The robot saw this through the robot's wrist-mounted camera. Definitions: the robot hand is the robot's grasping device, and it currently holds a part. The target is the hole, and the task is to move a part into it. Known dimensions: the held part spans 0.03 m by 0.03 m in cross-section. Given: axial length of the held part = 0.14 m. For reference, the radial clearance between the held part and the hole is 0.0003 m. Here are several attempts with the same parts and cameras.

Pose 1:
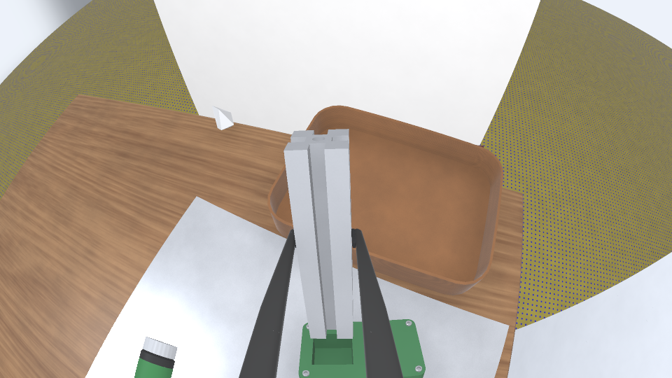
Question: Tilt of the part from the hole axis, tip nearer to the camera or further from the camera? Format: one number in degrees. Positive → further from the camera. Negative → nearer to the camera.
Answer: 2
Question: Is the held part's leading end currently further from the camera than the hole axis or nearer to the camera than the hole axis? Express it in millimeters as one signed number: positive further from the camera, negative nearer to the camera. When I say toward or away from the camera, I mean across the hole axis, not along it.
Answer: 7
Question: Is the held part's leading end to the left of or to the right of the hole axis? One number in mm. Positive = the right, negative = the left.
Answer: 1
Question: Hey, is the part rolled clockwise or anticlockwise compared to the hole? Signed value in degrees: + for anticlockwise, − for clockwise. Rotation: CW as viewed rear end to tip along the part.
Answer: -3
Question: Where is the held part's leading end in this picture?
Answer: (332, 322)
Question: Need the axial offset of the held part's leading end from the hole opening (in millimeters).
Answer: 23 mm

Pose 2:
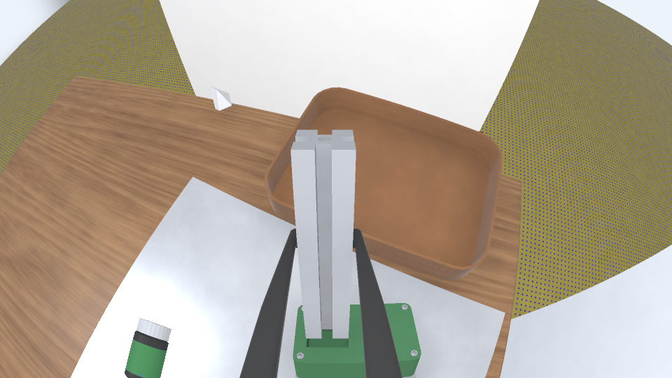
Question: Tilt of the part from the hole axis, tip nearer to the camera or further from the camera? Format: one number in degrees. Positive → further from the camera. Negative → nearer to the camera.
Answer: 0
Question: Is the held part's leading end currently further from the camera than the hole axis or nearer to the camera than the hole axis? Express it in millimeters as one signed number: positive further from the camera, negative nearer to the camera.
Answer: 0
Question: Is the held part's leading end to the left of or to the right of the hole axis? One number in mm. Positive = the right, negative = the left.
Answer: 0
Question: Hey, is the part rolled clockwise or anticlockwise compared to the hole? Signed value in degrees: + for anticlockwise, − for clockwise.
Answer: 0
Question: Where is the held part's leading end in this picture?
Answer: (327, 322)
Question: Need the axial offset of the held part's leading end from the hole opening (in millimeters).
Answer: 11 mm

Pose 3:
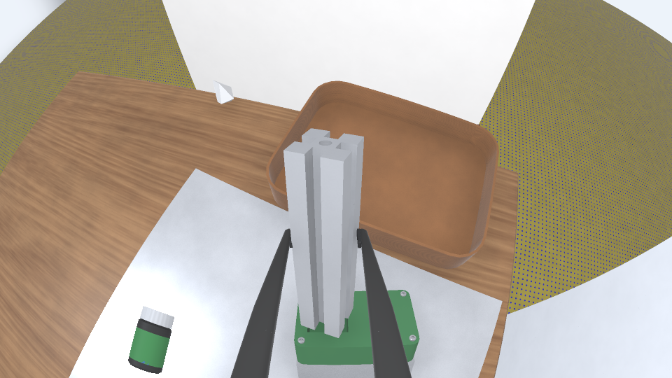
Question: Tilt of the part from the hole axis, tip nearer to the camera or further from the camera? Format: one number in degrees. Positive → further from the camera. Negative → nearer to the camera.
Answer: 4
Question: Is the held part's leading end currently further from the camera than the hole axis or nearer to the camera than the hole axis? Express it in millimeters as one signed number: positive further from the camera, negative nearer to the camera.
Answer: -6
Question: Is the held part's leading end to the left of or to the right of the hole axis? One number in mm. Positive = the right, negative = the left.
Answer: 0
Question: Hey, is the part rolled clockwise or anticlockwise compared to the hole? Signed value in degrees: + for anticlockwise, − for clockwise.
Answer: -22
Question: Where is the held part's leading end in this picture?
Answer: (327, 316)
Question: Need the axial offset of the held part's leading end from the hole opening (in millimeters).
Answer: 7 mm

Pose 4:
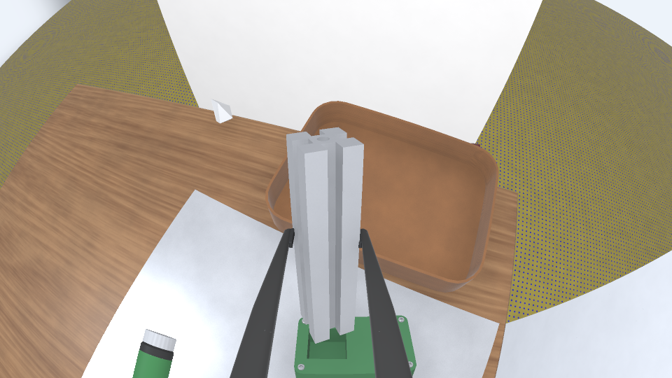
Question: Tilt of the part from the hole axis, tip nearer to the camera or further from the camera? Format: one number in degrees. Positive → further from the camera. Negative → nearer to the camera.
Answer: 0
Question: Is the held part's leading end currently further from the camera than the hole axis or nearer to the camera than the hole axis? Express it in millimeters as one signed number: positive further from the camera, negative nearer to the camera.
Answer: 0
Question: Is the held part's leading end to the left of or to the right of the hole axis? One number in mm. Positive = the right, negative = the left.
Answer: 0
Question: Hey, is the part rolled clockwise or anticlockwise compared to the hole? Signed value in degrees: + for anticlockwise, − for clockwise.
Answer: 24
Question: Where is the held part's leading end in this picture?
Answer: (326, 322)
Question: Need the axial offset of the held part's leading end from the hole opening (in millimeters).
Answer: 28 mm

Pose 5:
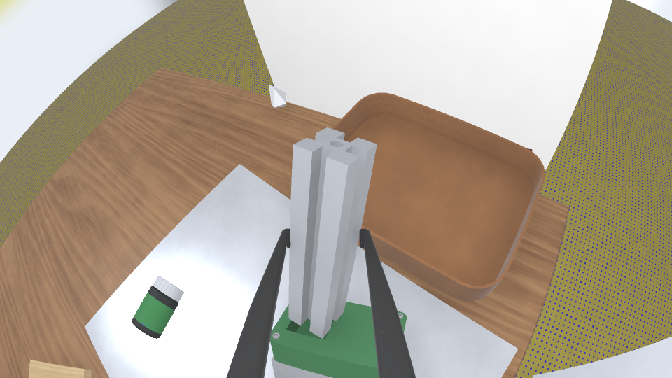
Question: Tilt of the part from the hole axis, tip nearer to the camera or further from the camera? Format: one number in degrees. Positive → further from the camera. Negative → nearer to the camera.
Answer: 9
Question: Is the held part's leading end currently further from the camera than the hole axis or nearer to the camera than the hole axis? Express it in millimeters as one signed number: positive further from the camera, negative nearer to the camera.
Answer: 2
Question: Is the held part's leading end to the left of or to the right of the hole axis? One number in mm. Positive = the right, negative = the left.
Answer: 3
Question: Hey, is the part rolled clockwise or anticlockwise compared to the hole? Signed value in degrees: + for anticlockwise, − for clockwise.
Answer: -13
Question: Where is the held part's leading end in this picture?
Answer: (316, 315)
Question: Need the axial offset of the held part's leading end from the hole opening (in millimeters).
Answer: 4 mm

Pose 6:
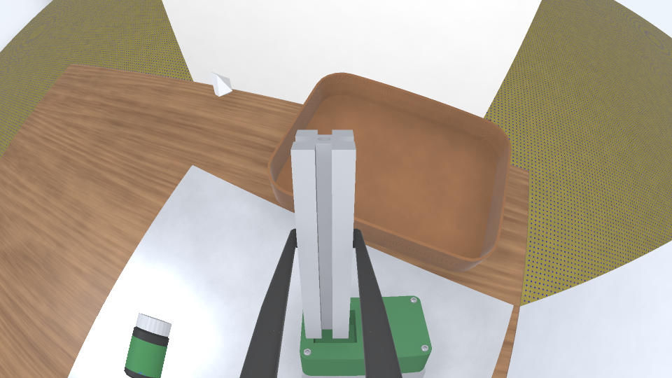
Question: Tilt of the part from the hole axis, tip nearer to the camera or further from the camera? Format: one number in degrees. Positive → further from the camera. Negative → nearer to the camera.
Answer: -2
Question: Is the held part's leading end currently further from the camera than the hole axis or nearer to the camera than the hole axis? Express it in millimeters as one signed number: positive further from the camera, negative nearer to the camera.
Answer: 3
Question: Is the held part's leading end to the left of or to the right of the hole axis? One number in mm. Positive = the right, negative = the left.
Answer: -6
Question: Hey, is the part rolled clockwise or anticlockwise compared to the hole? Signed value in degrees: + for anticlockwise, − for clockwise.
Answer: 0
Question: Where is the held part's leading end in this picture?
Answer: (327, 322)
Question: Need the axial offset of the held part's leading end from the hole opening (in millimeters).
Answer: 1 mm

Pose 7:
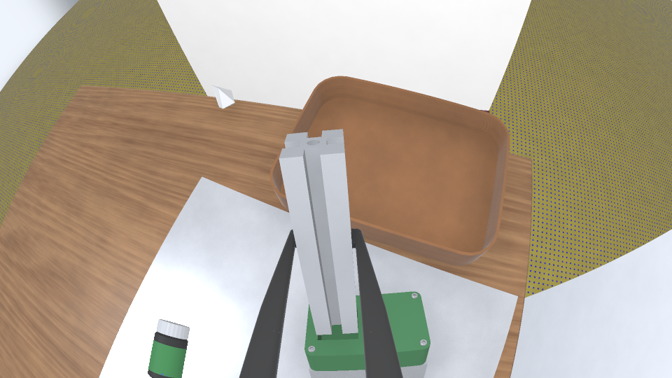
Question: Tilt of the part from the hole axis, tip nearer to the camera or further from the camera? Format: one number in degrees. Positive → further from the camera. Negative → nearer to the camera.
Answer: 0
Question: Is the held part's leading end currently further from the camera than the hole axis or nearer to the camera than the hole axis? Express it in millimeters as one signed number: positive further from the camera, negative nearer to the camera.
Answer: -2
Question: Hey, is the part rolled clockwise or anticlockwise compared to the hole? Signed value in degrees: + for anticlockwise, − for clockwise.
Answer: 1
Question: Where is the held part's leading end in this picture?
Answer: (337, 317)
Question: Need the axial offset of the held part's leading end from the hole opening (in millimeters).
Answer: 11 mm
